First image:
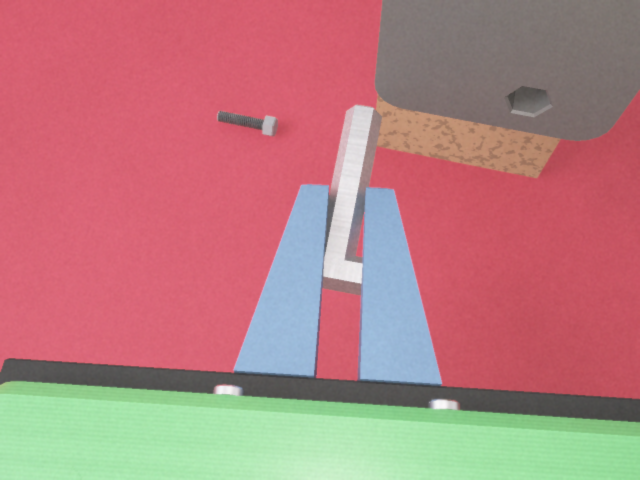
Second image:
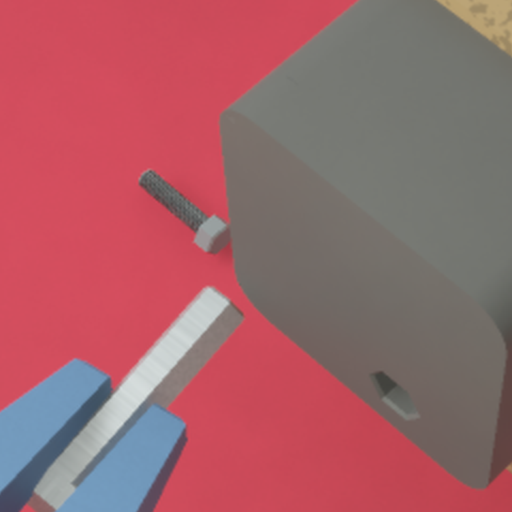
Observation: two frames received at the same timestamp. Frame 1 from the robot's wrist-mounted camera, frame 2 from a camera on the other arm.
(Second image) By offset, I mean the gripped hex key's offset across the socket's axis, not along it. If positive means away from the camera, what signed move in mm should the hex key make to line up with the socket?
-23 mm
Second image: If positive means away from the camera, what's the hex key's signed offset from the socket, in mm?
+23 mm
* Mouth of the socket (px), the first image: (528, 102)
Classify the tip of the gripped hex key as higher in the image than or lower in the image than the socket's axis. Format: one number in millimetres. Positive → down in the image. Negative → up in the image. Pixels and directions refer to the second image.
-26
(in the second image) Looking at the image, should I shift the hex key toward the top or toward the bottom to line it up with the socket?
Shift it toward the bottom of the image.
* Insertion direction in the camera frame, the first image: [0.25, -0.88, 0.41]
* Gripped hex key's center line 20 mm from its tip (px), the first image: (348, 195)
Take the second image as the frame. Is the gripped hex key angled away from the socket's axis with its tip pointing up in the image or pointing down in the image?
Up
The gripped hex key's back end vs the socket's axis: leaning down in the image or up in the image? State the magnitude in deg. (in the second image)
7° down
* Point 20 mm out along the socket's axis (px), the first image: (517, 185)
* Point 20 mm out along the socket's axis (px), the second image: (292, 492)
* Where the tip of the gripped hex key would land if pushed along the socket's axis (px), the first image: (365, 108)
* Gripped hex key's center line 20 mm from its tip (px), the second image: (136, 402)
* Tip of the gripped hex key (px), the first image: (364, 111)
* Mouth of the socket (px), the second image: (394, 395)
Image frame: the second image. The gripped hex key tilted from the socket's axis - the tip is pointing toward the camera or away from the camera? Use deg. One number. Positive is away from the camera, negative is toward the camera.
-11
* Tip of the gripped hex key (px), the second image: (226, 300)
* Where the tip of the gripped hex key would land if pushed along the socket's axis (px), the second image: (230, 297)
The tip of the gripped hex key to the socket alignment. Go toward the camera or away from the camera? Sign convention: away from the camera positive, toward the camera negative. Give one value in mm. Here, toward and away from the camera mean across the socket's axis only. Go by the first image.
-11
